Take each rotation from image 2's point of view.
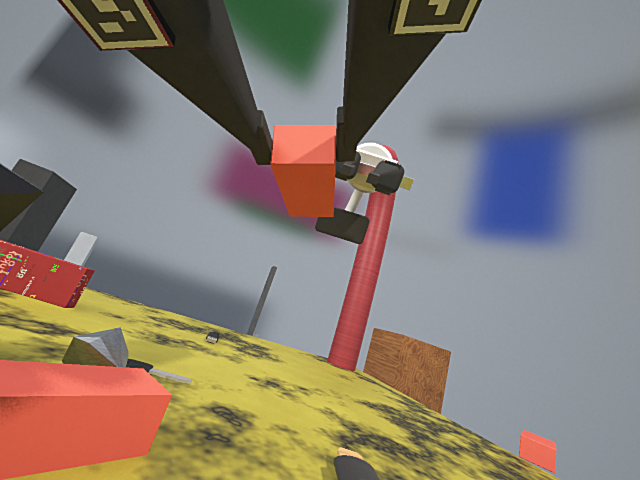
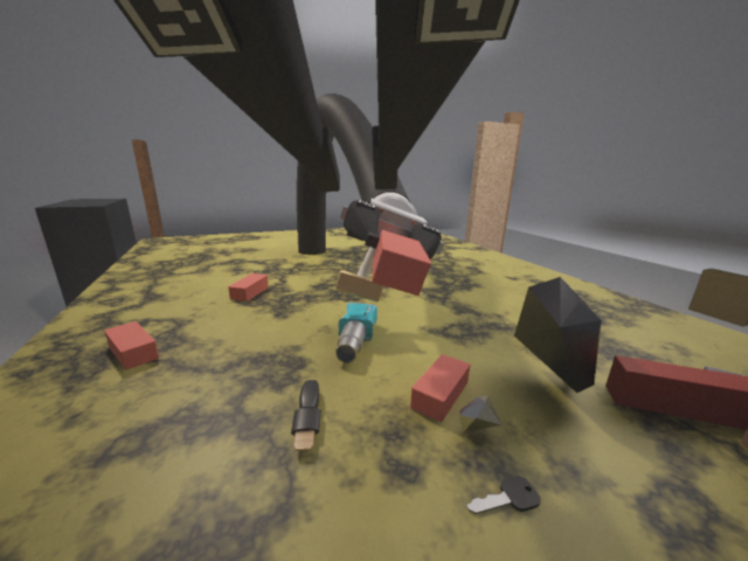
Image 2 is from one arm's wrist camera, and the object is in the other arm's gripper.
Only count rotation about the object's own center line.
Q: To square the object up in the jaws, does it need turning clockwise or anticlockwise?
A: Clockwise
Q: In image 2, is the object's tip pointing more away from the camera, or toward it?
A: Toward
